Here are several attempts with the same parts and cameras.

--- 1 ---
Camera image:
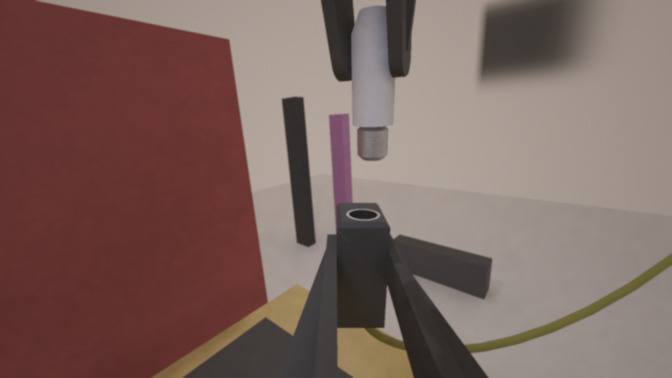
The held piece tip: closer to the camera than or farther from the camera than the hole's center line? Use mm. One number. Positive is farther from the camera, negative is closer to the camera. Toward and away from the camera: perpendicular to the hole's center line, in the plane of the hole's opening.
-3
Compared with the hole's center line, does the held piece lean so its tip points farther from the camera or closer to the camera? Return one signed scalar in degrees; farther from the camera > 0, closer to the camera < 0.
6
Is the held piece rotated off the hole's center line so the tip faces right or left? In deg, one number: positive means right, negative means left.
1
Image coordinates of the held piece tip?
(372, 158)
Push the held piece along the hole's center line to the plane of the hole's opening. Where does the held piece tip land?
(370, 217)

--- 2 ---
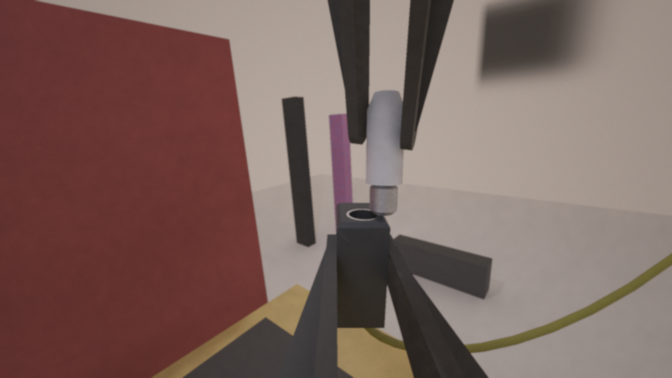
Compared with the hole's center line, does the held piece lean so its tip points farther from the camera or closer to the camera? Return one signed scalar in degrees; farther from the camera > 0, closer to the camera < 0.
-5
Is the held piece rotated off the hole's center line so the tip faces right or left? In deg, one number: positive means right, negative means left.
1
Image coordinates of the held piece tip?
(382, 213)
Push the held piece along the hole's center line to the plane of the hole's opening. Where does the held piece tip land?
(382, 214)

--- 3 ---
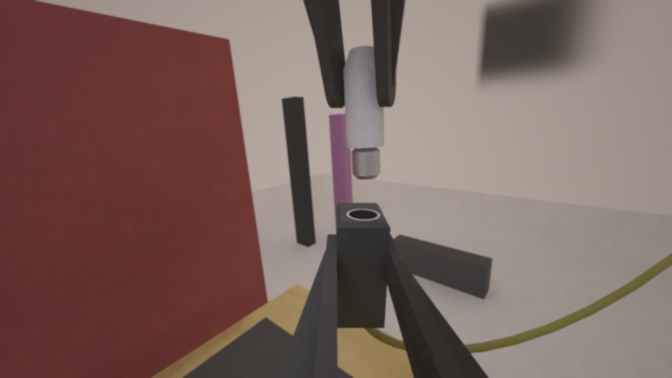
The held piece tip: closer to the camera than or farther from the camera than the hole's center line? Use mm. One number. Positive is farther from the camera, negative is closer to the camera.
3
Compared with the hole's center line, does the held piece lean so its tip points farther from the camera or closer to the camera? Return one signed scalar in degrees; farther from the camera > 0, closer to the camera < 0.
-1
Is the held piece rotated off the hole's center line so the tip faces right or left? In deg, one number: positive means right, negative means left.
3
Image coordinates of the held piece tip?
(366, 177)
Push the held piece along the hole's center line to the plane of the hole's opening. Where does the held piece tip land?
(365, 212)

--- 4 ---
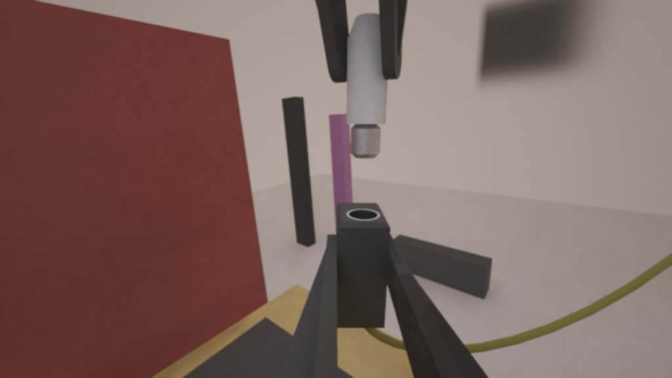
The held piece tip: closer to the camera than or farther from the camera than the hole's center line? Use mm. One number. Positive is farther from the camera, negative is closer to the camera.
0
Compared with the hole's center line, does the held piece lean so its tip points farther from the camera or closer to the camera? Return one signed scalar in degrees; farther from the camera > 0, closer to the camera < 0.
0
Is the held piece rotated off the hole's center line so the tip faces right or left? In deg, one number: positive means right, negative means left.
0
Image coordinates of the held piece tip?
(364, 157)
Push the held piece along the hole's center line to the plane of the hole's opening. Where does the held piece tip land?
(363, 214)

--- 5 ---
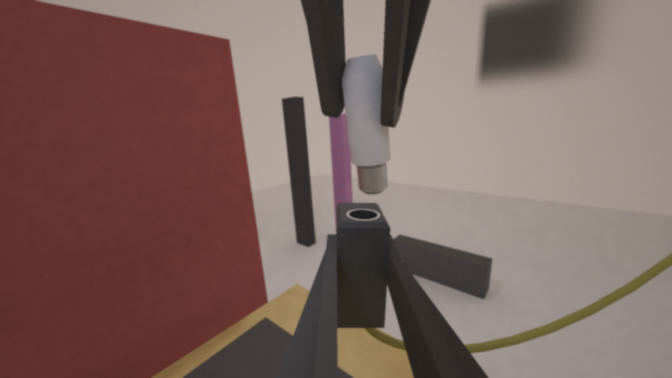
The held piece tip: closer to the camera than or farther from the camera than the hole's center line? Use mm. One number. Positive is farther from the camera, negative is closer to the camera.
-2
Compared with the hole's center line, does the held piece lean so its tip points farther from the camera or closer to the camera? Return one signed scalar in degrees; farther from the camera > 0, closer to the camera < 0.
9
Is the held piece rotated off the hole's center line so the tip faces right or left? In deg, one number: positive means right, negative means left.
7
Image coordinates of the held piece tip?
(373, 190)
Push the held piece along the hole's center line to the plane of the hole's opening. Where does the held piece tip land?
(372, 216)

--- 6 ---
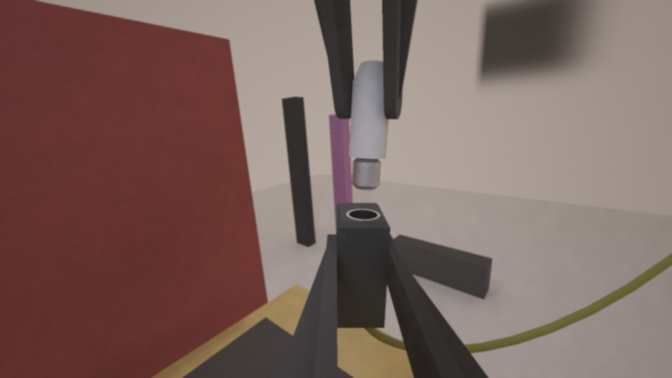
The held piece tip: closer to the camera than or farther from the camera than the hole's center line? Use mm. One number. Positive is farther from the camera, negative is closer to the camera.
2
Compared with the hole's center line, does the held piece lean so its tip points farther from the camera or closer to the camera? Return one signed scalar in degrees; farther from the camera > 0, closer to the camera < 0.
-4
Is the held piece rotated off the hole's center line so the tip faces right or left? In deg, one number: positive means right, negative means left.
-2
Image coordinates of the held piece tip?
(365, 188)
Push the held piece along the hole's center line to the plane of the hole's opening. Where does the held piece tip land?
(364, 212)

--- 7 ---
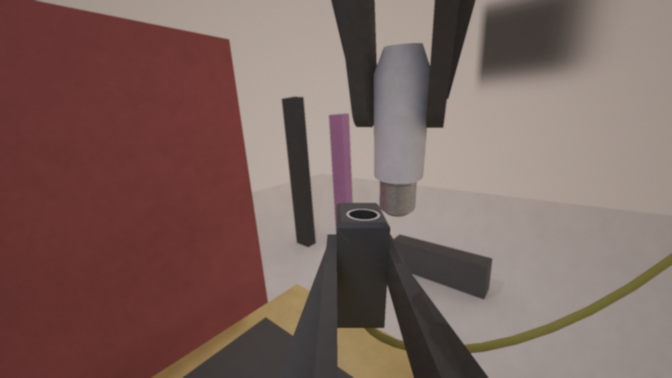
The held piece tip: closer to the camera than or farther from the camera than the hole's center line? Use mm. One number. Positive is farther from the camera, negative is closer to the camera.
-21
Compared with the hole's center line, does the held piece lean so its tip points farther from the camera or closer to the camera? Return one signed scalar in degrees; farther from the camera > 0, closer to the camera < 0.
10
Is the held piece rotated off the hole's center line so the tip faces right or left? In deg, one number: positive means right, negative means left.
2
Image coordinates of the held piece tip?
(396, 210)
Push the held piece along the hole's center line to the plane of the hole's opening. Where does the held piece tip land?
(395, 235)

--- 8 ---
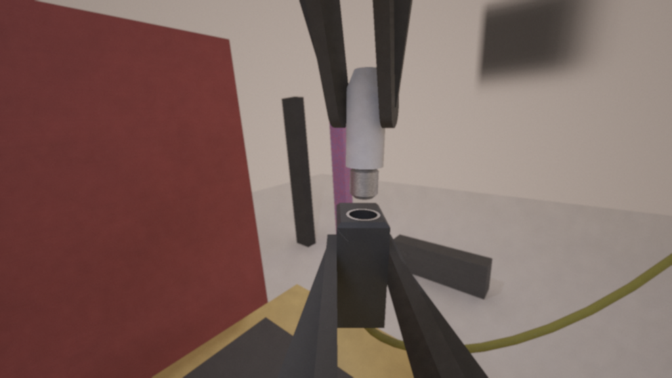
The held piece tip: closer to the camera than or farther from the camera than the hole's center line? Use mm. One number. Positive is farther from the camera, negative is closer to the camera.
0
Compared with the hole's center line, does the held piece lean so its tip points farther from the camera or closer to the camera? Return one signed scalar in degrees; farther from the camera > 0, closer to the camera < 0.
0
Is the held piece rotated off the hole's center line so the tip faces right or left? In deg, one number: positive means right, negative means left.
0
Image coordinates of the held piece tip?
(363, 196)
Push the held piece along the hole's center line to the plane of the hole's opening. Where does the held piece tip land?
(363, 214)
